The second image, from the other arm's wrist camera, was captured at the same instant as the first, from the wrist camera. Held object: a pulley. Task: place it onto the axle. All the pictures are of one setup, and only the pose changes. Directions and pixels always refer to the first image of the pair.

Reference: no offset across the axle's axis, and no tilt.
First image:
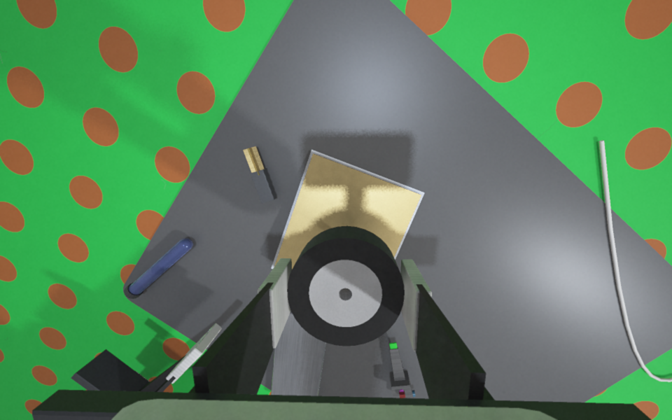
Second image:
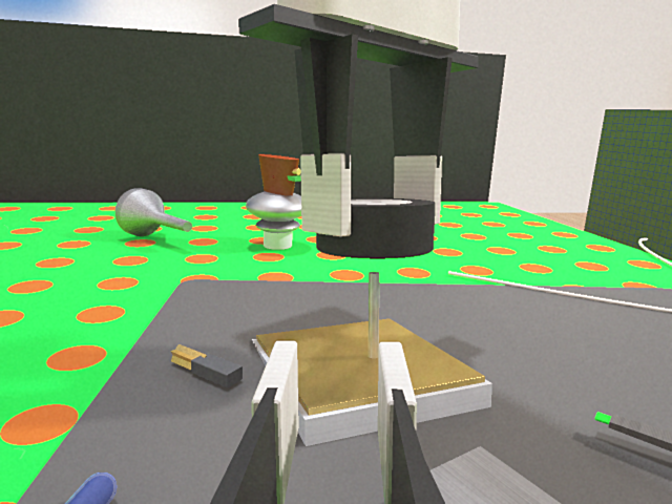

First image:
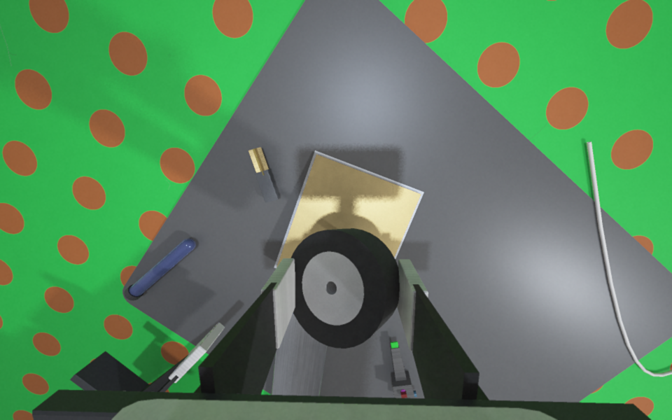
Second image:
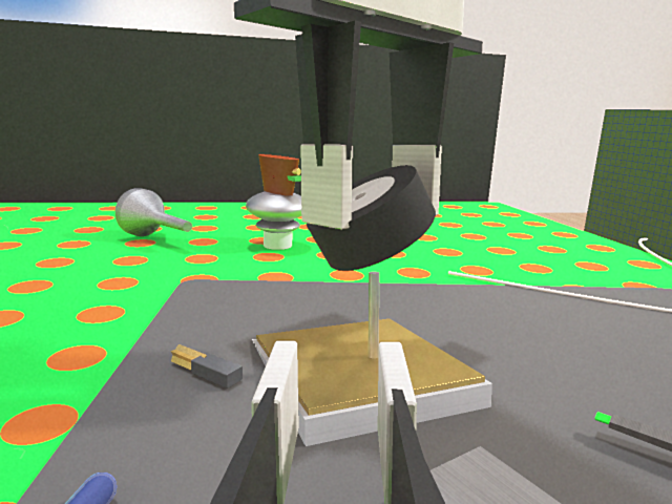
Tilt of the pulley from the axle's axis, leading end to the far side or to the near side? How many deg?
far side, 12°
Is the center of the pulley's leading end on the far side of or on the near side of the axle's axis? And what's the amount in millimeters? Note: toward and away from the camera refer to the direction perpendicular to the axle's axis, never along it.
far side, 4 mm
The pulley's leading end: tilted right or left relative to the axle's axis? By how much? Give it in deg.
right, 28°
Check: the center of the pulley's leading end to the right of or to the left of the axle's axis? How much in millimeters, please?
0 mm
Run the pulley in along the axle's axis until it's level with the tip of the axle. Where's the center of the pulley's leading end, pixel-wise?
(351, 267)
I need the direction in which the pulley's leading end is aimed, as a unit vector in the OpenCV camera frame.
[0.48, 0.03, 0.88]
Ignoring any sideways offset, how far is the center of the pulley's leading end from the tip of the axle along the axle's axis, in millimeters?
17 mm

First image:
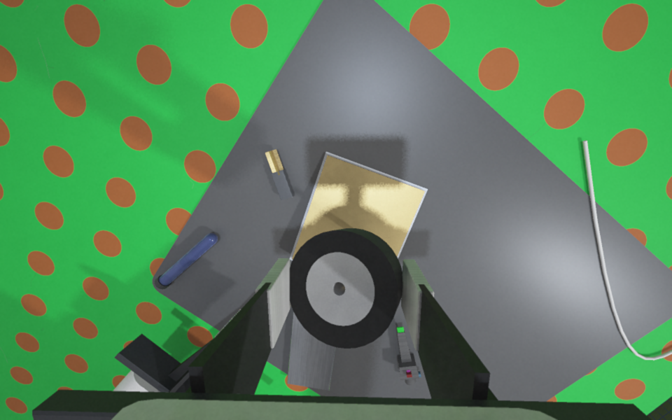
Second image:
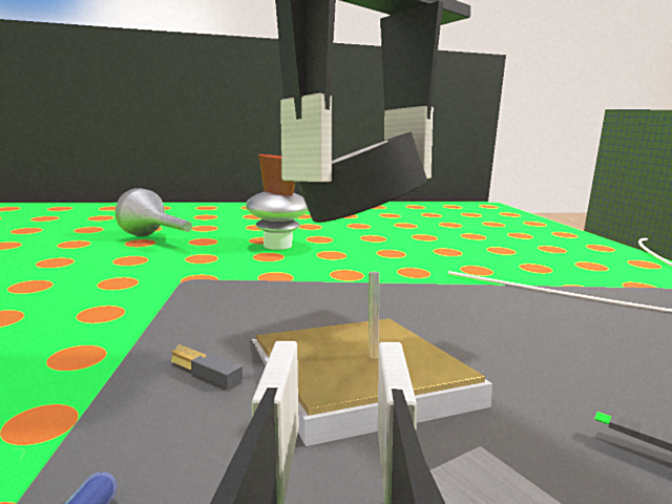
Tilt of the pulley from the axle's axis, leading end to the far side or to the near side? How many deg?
far side, 13°
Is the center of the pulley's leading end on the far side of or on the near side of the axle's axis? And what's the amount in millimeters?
far side, 1 mm
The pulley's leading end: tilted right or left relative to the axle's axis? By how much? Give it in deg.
right, 16°
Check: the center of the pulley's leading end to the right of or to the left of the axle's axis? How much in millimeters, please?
left, 5 mm
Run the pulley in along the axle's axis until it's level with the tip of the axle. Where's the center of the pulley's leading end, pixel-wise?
(352, 255)
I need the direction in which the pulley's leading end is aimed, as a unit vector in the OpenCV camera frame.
[0.32, 0.01, 0.95]
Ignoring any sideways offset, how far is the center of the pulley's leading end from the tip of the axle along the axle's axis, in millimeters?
34 mm

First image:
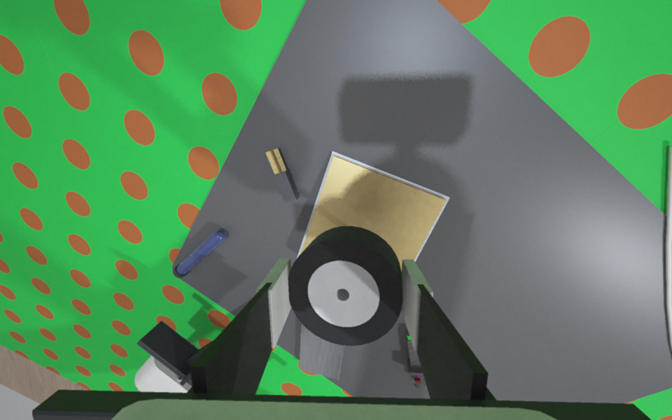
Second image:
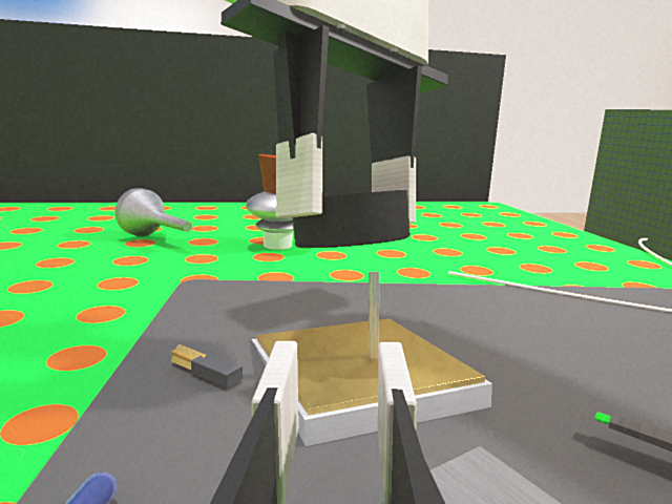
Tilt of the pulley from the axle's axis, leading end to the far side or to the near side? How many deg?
far side, 6°
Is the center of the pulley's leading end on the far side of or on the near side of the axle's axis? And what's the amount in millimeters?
near side, 8 mm
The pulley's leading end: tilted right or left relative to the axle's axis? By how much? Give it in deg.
right, 2°
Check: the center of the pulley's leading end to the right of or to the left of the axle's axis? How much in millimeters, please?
left, 7 mm
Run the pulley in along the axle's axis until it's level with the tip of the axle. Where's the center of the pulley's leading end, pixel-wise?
(353, 260)
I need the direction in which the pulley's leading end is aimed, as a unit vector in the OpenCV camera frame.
[0.18, -0.22, 0.96]
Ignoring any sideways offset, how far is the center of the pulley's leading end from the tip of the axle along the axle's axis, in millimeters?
14 mm

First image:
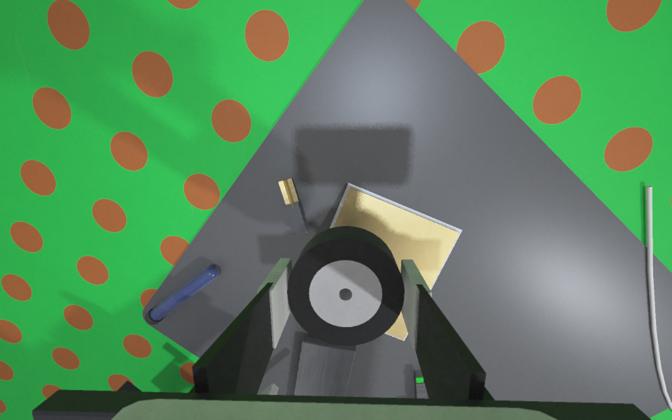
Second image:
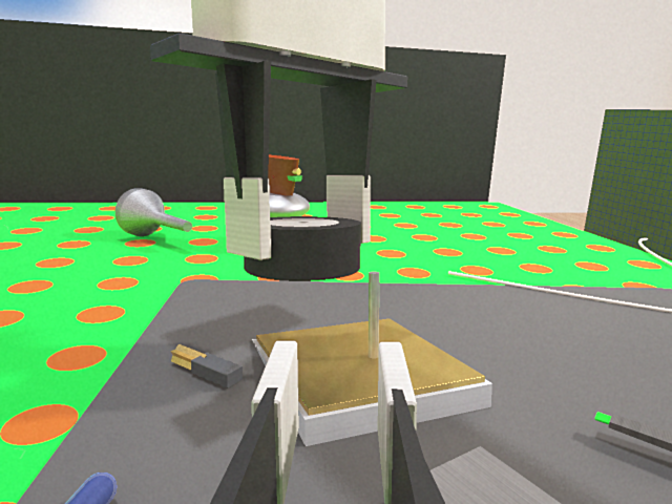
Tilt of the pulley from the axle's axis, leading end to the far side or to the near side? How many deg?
0°
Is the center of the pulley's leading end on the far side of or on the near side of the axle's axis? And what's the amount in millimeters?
near side, 26 mm
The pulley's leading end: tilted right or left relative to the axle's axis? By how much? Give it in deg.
0°
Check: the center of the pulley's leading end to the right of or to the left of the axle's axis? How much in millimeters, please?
left, 21 mm
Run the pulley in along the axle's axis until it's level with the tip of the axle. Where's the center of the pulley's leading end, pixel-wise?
(346, 272)
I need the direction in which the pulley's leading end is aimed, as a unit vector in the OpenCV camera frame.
[0.02, -0.21, 0.98]
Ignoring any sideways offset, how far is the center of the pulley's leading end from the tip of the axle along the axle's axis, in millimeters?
2 mm

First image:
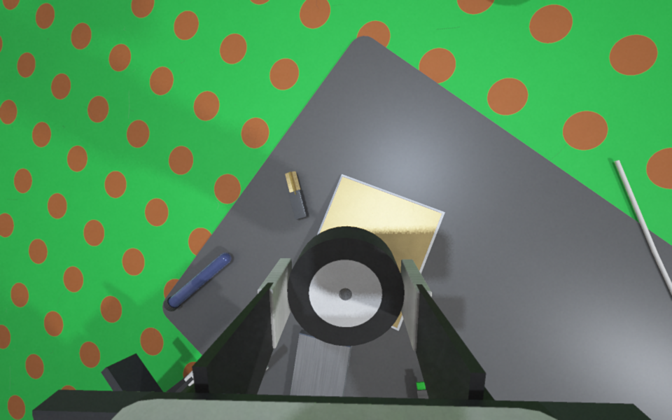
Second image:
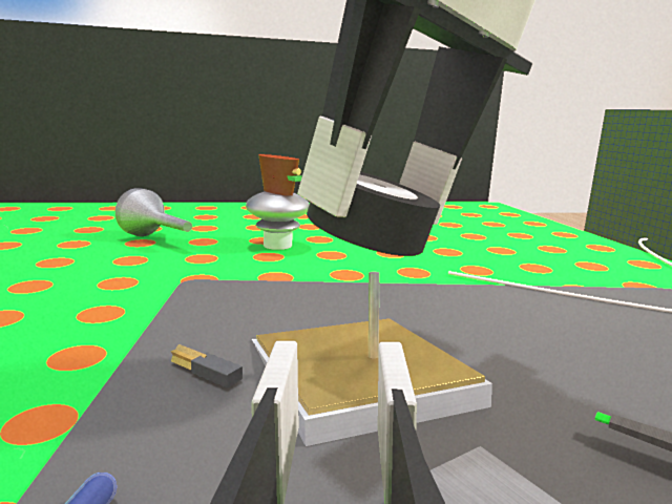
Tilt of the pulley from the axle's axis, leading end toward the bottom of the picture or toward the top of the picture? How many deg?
up, 17°
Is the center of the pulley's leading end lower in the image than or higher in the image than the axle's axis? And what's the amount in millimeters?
lower, 3 mm
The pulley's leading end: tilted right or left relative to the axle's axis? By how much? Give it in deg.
left, 7°
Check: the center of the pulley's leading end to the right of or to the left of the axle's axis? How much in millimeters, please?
left, 10 mm
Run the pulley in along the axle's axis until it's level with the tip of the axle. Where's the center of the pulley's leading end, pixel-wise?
(351, 269)
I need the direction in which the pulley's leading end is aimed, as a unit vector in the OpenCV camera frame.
[0.03, -0.20, 0.98]
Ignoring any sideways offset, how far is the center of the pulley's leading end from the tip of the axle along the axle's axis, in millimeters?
20 mm
